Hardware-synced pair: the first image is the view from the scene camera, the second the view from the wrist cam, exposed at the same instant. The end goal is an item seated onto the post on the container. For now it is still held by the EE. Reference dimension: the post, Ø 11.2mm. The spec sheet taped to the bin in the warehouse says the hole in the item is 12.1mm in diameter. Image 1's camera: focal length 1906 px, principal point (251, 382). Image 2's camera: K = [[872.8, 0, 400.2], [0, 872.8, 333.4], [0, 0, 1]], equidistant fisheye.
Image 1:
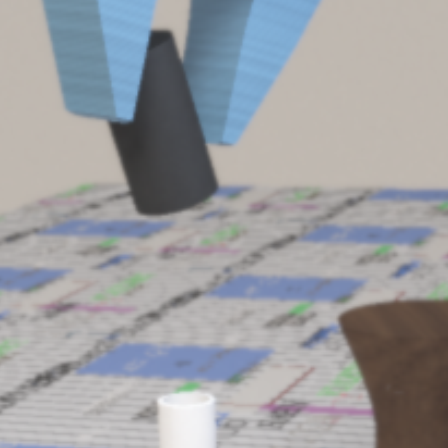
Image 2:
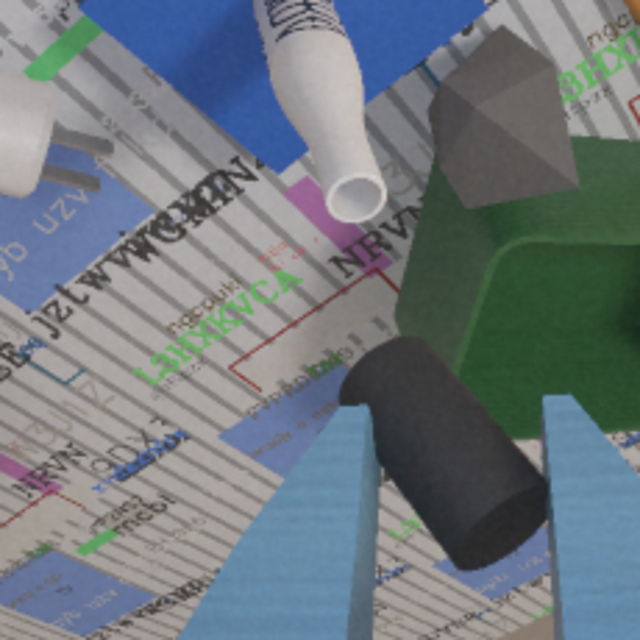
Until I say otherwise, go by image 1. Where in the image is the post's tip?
(186, 399)
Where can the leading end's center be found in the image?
(177, 198)
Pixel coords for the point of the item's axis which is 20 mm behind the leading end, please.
(147, 102)
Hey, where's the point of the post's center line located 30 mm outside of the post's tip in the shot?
(180, 248)
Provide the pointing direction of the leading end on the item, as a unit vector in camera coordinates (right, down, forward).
[0.27, 0.87, 0.41]
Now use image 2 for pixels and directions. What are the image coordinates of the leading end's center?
(385, 378)
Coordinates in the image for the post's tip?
(356, 199)
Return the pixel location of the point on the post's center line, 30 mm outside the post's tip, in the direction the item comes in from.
(394, 311)
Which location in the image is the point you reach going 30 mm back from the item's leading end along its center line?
(499, 521)
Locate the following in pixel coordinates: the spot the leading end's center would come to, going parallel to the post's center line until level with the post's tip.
(339, 223)
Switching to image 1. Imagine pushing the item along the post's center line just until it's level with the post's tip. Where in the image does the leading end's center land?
(184, 391)
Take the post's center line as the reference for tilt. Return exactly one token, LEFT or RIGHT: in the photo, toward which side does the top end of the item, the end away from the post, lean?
LEFT
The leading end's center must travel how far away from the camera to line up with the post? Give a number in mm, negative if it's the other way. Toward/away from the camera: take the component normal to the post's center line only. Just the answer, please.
-6.1
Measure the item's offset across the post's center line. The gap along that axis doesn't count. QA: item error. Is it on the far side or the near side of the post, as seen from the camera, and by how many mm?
Far side, 6.1 mm
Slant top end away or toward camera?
away
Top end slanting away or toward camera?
toward
